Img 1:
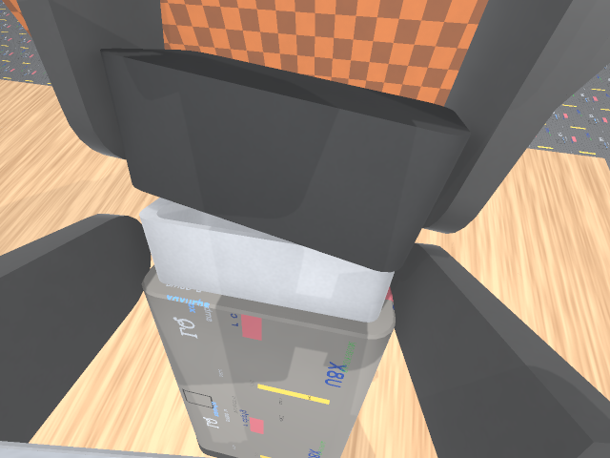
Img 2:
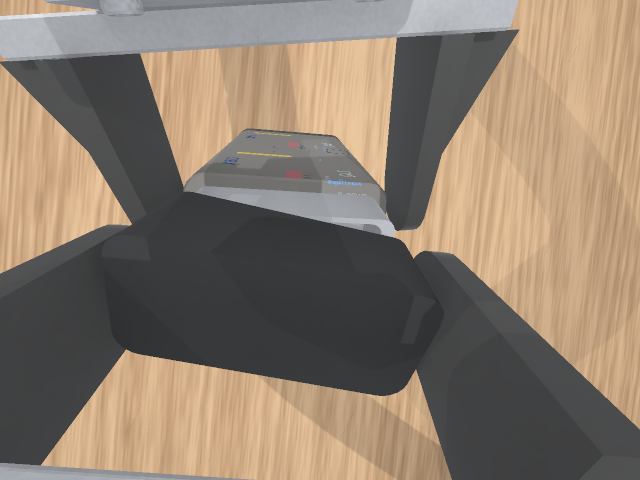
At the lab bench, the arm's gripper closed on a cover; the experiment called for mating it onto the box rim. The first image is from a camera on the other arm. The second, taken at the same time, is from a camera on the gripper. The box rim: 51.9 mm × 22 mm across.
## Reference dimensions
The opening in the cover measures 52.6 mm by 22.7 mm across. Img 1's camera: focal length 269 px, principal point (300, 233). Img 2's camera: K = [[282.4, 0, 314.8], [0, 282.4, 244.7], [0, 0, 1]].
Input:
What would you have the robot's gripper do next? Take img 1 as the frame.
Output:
Tilt the cover's back end 5° left and 3° to the far side, pivoting on its leading end. Turn it 8° counterclockwise, as seen from its back end. Then push it straight on.
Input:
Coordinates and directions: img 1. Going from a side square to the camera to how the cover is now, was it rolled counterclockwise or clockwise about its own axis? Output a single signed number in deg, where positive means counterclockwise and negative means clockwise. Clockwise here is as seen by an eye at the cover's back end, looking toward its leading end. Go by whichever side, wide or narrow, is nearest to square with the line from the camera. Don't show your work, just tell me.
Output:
-20
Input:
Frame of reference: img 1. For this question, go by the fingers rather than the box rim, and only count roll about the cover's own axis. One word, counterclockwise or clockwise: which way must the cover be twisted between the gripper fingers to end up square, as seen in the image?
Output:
counterclockwise
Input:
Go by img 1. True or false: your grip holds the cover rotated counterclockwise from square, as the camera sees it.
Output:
False
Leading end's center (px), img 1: (275, 198)
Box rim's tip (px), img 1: (274, 210)
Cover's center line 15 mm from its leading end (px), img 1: (283, 126)
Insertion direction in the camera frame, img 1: [-0.07, 0.83, 0.56]
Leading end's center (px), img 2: (286, 262)
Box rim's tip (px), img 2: (287, 255)
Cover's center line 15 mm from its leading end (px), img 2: (278, 301)
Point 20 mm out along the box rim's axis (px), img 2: (285, 310)
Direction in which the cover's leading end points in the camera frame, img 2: [0.02, -0.45, 0.89]
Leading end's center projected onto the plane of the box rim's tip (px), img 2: (287, 255)
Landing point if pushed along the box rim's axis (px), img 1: (274, 210)
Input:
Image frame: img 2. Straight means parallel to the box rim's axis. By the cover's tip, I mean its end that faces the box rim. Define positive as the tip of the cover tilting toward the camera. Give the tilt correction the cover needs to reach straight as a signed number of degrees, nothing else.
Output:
2
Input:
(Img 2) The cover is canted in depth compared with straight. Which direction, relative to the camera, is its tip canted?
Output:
Away from the camera
